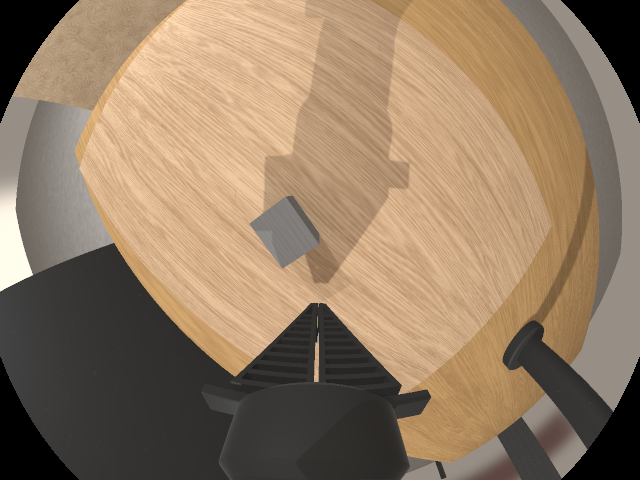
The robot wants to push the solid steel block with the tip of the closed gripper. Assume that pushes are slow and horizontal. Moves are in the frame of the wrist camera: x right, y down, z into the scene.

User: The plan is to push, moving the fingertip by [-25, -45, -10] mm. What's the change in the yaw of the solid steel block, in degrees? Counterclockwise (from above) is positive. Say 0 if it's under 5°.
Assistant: -22

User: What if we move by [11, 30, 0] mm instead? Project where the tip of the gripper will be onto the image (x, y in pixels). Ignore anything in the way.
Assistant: [331, 341]

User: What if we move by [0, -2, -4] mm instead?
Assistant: [318, 307]
